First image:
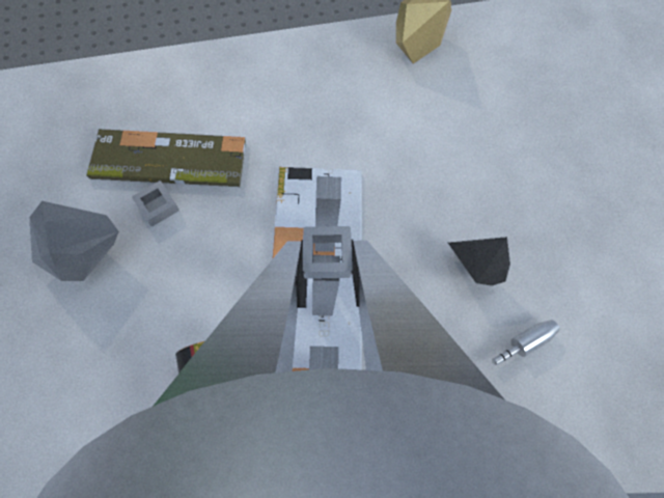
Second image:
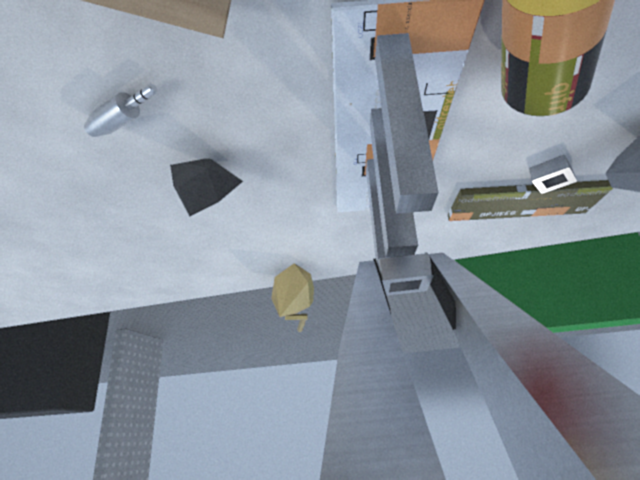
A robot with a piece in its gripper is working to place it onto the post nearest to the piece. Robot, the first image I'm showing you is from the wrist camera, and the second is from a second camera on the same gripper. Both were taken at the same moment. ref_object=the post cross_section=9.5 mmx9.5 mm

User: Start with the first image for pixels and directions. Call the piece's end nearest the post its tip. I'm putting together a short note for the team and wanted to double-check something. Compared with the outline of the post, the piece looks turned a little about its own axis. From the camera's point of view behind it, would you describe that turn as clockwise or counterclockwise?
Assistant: Counterclockwise

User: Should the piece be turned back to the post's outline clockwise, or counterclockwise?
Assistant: clockwise

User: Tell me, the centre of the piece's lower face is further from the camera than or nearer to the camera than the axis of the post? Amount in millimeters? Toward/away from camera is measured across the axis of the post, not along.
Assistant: Further, 3.2 mm

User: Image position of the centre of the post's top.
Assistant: [326, 267]

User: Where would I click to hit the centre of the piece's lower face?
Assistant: [327, 256]

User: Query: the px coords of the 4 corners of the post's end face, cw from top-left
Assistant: [313, 254], [340, 255], [339, 281], [312, 280]

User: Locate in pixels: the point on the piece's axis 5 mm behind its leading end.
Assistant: [327, 251]

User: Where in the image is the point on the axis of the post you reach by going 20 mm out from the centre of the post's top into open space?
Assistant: [328, 247]

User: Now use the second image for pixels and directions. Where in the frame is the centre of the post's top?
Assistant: [401, 252]

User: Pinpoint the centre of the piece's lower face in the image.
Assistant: [401, 264]

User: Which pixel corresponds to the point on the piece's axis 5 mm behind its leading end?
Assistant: [403, 278]

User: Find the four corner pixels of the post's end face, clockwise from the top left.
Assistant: [388, 247], [418, 245], [413, 256], [385, 258]

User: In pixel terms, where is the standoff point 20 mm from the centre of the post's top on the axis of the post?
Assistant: [409, 312]

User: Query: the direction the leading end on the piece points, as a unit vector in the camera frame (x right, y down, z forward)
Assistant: [-0.08, -0.90, 0.42]

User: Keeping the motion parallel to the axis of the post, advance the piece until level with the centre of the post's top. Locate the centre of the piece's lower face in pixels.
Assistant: [400, 255]

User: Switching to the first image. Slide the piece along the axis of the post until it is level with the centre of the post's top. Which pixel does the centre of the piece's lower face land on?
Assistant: [327, 259]
